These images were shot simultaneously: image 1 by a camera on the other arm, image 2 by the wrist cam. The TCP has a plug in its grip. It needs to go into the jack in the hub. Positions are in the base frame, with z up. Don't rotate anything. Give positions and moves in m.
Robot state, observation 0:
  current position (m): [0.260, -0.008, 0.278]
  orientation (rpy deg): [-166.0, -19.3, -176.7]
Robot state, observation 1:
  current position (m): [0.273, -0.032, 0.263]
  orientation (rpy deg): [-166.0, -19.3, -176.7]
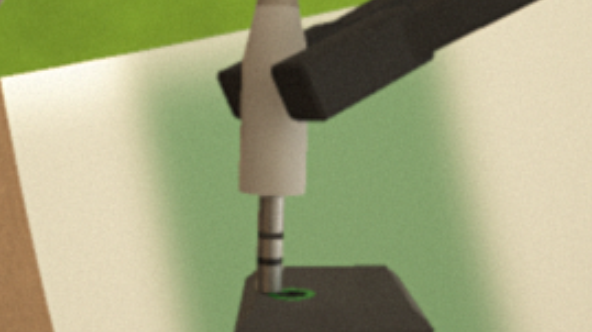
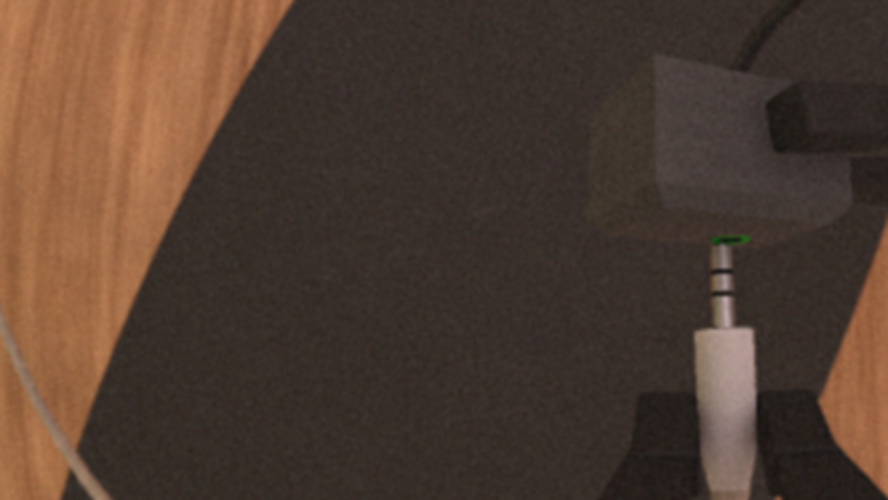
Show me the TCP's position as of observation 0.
[0.260, -0.008, 0.278]
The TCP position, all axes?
[0.273, -0.032, 0.263]
